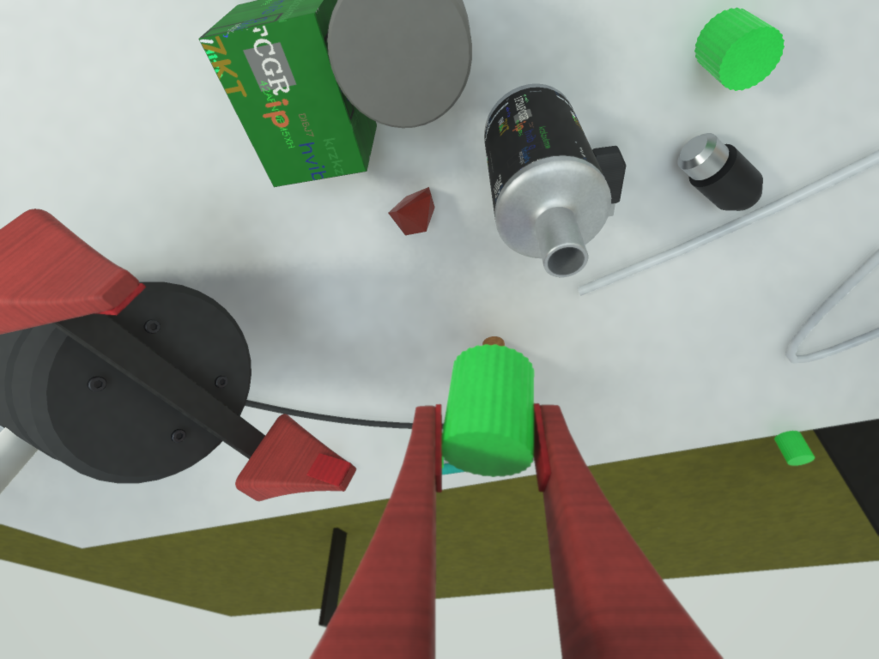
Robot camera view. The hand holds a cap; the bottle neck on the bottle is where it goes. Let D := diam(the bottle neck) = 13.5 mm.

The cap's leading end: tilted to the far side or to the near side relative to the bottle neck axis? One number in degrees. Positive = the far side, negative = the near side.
3

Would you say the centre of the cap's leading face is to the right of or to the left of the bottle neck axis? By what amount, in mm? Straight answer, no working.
24.5 mm left

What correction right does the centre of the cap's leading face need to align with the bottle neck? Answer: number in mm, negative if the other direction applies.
24.5

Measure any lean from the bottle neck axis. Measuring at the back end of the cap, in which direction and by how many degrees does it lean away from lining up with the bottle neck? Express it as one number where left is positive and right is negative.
+8°

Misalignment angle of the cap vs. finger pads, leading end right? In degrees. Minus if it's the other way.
8

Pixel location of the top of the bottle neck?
(565, 261)

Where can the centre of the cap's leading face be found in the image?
(493, 370)

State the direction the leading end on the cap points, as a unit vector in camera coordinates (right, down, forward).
[0.15, -0.73, 0.67]

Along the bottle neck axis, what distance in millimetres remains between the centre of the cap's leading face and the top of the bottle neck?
40.5 mm

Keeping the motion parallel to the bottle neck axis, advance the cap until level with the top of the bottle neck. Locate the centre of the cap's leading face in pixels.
(483, 264)
